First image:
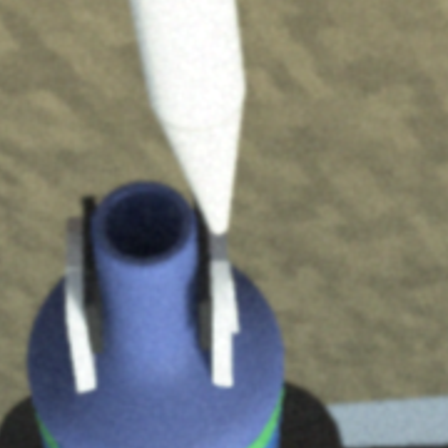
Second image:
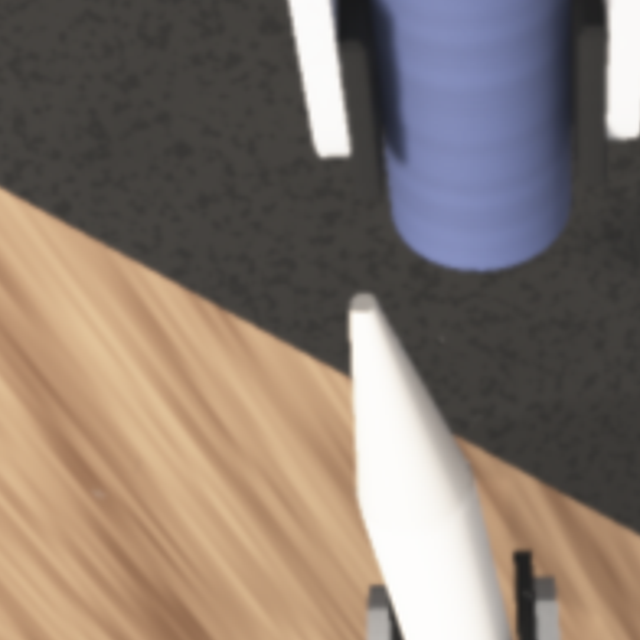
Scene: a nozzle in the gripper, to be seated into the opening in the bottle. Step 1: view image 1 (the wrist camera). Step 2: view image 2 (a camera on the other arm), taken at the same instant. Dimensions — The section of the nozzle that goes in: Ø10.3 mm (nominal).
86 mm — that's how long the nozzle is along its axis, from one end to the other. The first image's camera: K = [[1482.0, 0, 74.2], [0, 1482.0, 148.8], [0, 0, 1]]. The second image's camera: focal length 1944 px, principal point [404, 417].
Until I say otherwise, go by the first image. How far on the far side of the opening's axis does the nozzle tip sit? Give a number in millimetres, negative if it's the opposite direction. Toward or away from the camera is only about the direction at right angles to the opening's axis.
-4.3
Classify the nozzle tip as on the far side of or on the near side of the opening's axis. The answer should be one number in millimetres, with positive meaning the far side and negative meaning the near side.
-4.3
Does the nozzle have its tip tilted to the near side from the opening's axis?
yes
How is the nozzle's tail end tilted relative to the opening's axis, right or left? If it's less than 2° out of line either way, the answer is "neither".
left
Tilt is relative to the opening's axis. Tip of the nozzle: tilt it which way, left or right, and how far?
5° to the left
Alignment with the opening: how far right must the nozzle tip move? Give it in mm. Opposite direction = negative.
-9.8
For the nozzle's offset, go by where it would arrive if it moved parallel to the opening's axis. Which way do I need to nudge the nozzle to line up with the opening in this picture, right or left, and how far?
Left, 9.8 mm
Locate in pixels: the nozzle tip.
[218, 225]
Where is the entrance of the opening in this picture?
[143, 222]
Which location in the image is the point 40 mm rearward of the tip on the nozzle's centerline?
[186, 25]
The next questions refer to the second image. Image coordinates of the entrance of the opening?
[481, 205]
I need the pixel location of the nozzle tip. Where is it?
[363, 303]
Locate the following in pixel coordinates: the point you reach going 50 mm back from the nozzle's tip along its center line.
[446, 593]
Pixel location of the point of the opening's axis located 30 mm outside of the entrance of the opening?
[493, 429]
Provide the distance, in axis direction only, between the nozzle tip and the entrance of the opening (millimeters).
5.9 mm
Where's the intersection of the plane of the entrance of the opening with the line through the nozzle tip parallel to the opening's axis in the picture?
[356, 254]
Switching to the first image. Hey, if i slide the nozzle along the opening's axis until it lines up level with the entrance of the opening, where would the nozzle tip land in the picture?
[218, 248]
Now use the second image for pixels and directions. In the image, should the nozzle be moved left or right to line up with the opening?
Right
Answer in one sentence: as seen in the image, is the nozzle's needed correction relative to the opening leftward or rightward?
Its needed correction is rightward.
